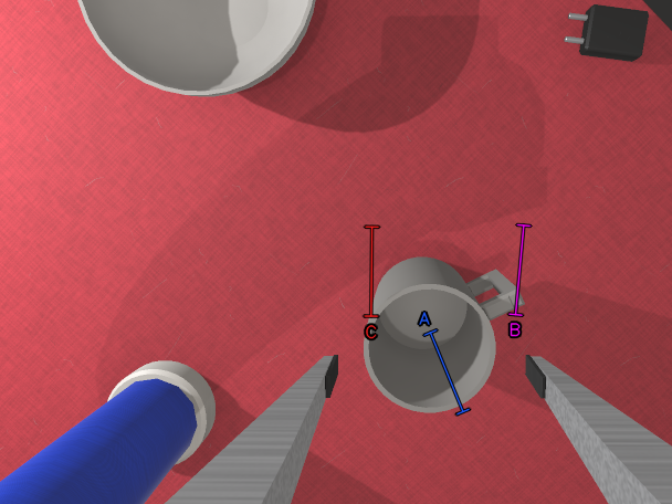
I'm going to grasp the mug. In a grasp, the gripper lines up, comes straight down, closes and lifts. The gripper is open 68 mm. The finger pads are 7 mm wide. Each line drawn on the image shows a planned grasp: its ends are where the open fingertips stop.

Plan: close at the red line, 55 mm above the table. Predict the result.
A finger hits the mug on the way in.
